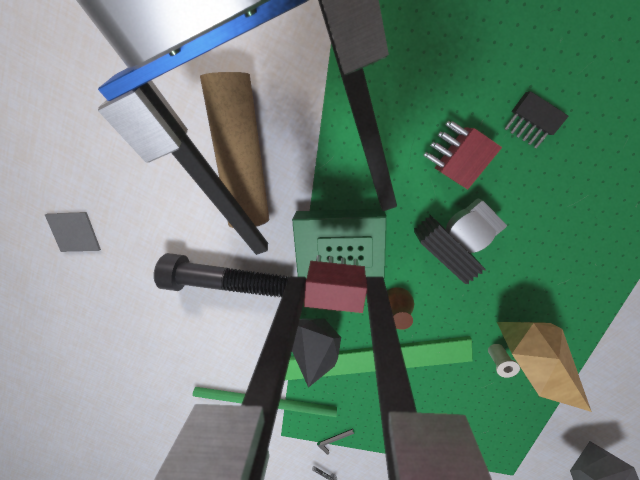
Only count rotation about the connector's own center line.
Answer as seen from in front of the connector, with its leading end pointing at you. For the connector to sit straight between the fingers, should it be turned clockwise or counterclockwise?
Clockwise
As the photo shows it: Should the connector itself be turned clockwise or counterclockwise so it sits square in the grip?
Counterclockwise
